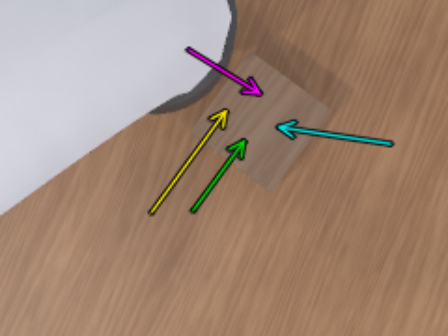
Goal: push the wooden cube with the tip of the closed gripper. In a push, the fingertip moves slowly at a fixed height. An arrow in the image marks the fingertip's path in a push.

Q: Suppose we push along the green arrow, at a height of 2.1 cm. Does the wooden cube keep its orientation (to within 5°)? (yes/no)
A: yes
